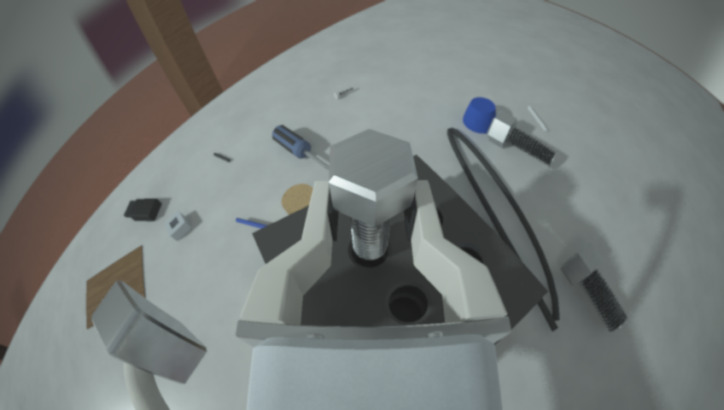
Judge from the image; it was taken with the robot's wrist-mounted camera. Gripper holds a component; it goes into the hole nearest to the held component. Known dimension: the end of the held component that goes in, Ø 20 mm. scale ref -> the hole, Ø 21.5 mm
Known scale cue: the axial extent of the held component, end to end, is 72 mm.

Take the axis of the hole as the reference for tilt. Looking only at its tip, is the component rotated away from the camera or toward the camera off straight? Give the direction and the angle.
Away from the camera, 3°
